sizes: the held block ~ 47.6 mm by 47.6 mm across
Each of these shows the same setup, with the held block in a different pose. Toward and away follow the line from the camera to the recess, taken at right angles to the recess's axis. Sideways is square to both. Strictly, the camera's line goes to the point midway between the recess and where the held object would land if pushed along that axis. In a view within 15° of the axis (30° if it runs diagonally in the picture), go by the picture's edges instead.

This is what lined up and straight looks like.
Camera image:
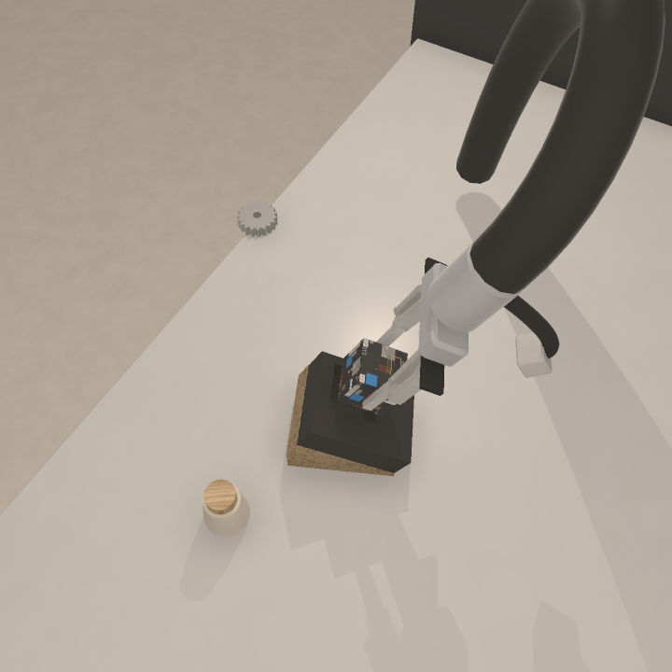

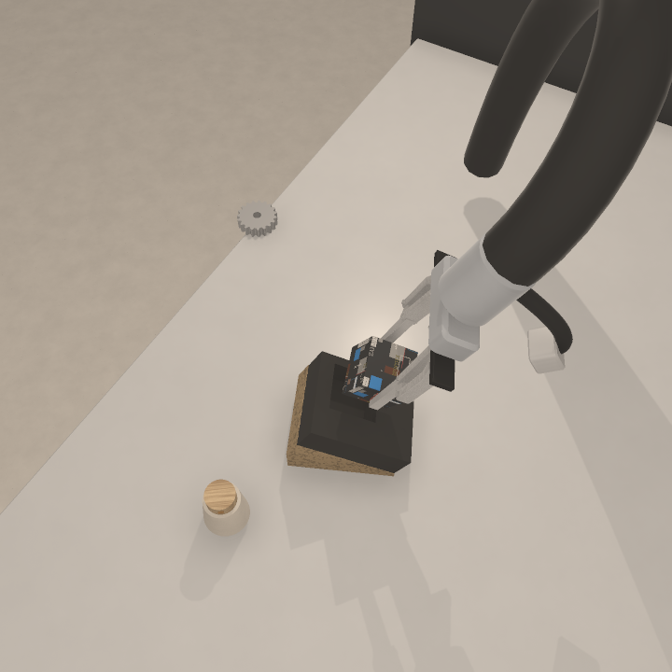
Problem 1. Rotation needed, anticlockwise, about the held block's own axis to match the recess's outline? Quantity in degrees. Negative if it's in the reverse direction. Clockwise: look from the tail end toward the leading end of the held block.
0.2
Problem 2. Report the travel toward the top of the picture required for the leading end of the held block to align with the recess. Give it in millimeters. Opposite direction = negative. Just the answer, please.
-2.0
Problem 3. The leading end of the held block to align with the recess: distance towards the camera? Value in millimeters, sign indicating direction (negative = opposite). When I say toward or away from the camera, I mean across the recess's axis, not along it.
1.4
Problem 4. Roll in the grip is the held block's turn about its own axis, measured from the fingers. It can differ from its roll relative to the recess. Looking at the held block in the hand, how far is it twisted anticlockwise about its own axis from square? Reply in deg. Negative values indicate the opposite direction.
0.0
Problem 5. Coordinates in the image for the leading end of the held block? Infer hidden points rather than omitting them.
(368, 377)
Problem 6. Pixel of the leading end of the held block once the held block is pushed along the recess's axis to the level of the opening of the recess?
(354, 390)
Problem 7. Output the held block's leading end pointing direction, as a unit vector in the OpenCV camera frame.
[-0.39, 0.23, 0.89]
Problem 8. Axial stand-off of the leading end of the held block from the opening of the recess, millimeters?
31.1 mm

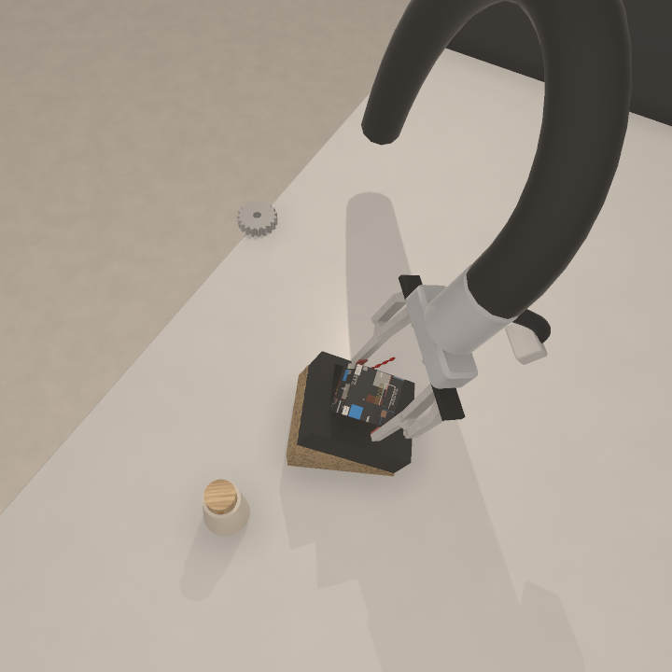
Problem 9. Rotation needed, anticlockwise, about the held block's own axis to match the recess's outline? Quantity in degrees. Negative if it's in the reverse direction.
1.4
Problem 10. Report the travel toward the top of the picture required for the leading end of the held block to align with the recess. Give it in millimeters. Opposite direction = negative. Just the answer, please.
3.9
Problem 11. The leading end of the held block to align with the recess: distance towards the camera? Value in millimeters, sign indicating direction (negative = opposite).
-6.5
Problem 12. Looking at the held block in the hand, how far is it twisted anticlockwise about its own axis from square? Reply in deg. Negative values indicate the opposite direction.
-26.3
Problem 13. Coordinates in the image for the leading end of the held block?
(359, 394)
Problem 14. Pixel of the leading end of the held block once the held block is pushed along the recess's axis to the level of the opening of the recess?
(353, 399)
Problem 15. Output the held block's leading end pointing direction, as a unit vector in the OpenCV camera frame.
[-0.24, 0.02, 0.97]
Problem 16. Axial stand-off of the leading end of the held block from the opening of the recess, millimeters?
13.3 mm

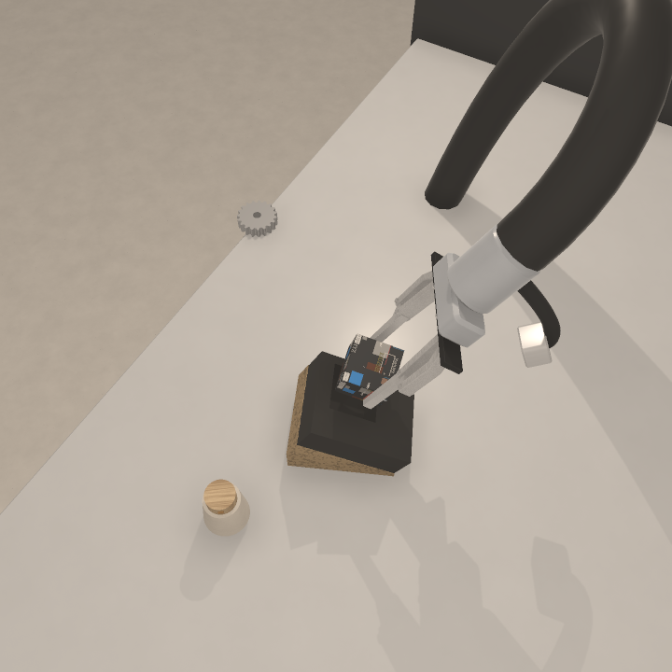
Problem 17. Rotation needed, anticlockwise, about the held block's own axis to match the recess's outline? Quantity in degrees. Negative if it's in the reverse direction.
6.7
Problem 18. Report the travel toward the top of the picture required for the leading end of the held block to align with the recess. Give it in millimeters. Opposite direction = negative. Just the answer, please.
-6.1
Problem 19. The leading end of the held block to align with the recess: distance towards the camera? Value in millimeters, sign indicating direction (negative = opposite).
12.3
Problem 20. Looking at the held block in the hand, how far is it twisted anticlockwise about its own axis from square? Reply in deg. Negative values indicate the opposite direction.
-11.6
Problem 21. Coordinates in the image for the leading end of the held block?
(364, 376)
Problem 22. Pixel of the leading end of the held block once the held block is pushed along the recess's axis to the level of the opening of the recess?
(358, 381)
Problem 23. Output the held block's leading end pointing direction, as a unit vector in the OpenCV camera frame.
[-0.16, 0.28, 0.95]
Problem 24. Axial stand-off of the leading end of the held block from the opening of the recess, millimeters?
12.7 mm

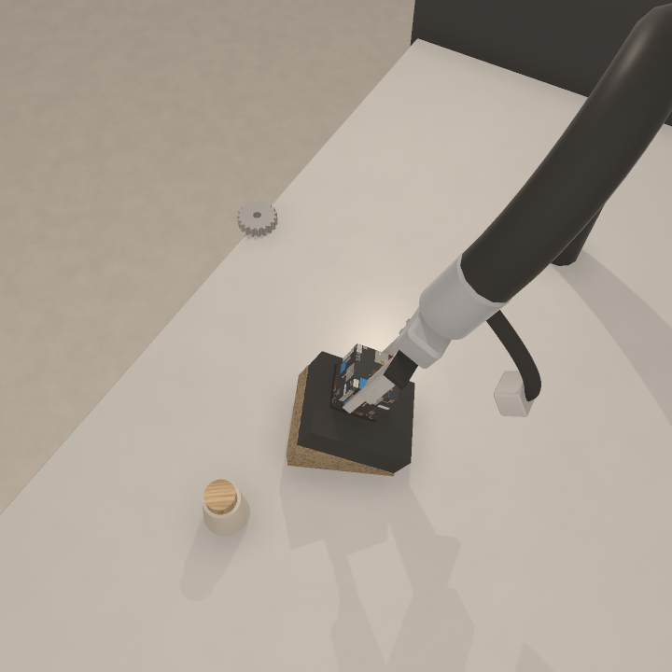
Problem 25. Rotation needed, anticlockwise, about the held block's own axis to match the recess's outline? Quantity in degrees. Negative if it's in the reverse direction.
-0.1
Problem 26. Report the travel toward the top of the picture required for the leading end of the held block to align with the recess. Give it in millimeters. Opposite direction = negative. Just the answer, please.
-0.1
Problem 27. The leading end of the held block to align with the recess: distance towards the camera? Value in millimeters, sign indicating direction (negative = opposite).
-0.1
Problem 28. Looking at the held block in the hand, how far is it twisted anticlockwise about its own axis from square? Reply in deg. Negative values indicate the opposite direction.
24.4
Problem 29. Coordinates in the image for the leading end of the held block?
(355, 392)
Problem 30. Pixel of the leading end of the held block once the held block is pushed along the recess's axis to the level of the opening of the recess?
(354, 392)
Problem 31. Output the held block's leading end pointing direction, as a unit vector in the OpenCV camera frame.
[-0.43, 0.46, 0.77]
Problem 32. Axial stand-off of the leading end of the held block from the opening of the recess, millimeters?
1.4 mm

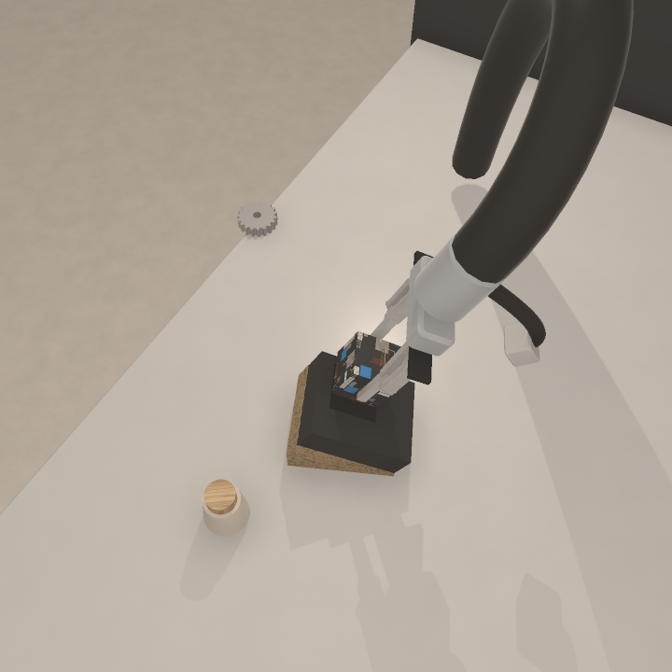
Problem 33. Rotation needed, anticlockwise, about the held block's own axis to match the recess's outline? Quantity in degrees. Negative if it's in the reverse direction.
0.0
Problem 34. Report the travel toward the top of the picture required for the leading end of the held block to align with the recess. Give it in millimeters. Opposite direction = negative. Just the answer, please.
-9.0
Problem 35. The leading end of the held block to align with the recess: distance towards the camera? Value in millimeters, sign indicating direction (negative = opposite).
9.3
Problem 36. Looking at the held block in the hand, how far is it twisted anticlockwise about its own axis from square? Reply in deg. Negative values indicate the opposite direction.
0.0
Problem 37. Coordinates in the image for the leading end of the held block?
(356, 379)
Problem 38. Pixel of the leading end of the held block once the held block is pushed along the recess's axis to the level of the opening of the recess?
(354, 381)
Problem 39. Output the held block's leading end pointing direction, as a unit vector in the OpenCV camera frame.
[-0.43, 0.45, 0.78]
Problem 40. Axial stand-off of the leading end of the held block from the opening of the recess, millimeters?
3.7 mm

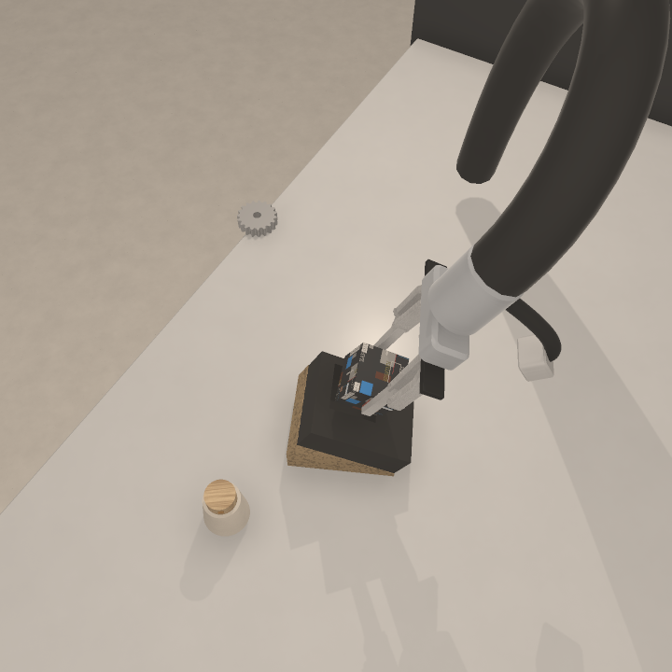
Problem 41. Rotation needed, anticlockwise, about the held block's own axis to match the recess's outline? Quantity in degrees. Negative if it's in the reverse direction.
1.6
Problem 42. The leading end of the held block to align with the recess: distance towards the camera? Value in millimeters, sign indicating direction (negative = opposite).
-3.1
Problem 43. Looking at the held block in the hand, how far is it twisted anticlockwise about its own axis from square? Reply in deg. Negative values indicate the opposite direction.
-1.9
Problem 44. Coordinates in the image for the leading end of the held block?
(361, 386)
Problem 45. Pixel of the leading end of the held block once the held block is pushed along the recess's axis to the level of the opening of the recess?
(352, 394)
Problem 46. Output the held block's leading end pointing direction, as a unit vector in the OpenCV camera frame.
[-0.36, 0.30, 0.88]
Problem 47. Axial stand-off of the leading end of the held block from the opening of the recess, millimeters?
19.8 mm
